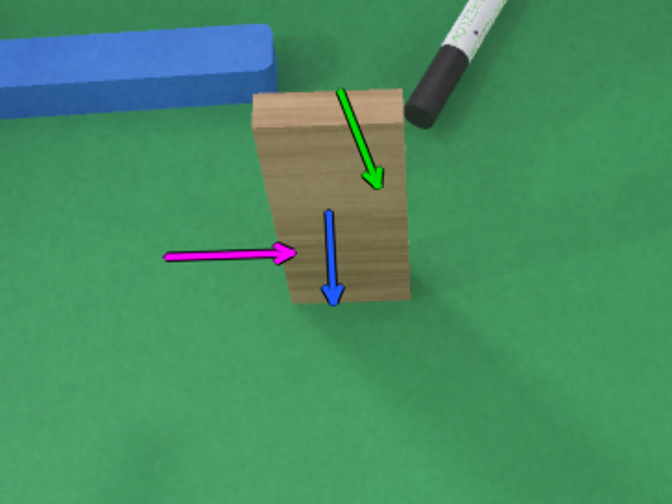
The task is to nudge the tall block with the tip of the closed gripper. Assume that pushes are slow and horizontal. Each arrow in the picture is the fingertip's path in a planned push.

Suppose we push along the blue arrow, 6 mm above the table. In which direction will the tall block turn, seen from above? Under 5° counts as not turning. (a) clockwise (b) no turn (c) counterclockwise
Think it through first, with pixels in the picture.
The push goes from (328, 212) to (333, 302).
In the picture, it goes mostly down.
The center of mass is at (341, 208). Projected to the push's height, it's at (350, 281).
The push's line passes left of the center of mass.
Pushing down, left of the center of mass, turns it counterclockwise.
Answer: c
